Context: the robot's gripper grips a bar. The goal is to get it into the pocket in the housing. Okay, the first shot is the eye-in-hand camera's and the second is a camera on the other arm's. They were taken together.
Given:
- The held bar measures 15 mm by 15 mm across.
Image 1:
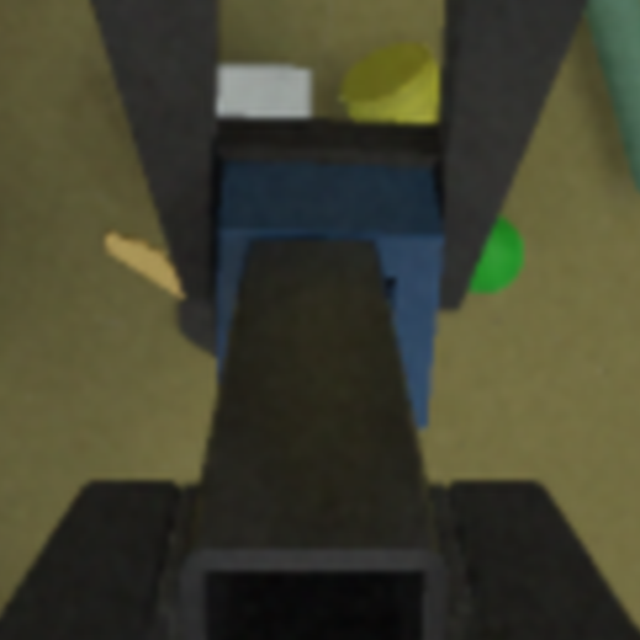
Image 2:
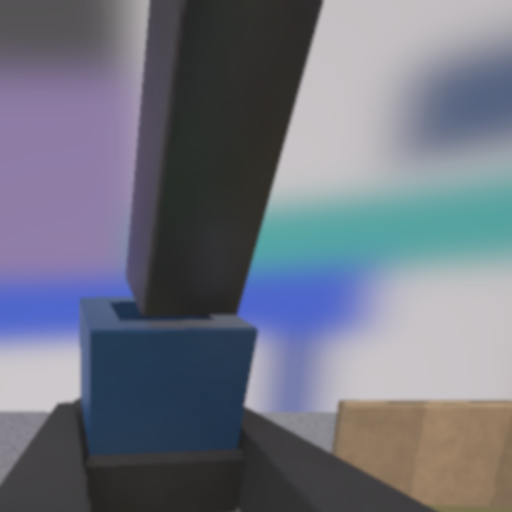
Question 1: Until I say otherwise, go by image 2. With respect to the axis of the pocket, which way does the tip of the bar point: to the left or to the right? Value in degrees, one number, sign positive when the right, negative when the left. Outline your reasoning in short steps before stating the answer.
Tip at (178, 294)
30 mm back along its center line: (223, 33)
If it were straight, that would be at (201, 42)
The difference has a component of 19.2 px to the right
At about 8.59 px/mm, that's 19.2 / 8.59 = 2.2 mm
Its back end leans asin(2.2 / 30) = 4° that way, so its tip points to the left
Answer: -4

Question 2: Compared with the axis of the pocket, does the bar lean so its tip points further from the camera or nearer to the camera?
Further

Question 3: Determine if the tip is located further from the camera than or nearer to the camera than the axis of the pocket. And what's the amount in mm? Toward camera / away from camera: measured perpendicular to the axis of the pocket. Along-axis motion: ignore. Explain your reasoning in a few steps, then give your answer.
Image 2: tip at (178, 294), pocket at (157, 310)
Image 1: tip at (312, 304), pocket at (326, 333)
Let g be the gap along the axis, d the offset away from image 2's camera, and s the offset to the right in image 2
s ≈ 3.2 mm
In image 2 it looks 2.5 mm out along the axis: 0.98 g + 0.2 d = 2.5
In image 1 it looks -3.3 mm out along the axis: 0.46 g + 0.84 d - 0.28 s = -3.3
Solving: g = 3.5 mm, d = -4.8 mm
Answer: 4.8 mm nearer

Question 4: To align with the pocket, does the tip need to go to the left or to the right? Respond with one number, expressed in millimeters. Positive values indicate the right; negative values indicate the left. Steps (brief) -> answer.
Tip at (178, 294), pocket at (157, 310)
Gap along the axis ≈ 3.6 mm
Pushed straight in, it lands at (176, 317)
Its miss has a component of 19.3 px to the right
Scale that way ≈ 6.02 px/mm
Offset = 19.3 / 6.02 = 3.2 mm
Answer: -3.2
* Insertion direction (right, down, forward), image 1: [-0.01, -0.59, 0.81]
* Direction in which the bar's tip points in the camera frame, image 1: [0.00, -0.38, 0.93]
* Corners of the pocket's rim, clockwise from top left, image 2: (108, 301), (189, 301), (215, 320), (119, 321)
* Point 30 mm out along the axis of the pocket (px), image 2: (173, 87)
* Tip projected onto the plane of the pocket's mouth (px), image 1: (312, 290)

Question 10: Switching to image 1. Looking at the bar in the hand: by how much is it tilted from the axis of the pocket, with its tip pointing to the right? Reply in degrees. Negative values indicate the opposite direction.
0

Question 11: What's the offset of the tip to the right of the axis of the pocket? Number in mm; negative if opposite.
-1.6

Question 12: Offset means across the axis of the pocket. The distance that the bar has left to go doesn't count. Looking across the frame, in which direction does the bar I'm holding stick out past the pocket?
To the left.

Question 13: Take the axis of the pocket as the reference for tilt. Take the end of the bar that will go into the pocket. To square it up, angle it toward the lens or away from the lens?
Toward the lens
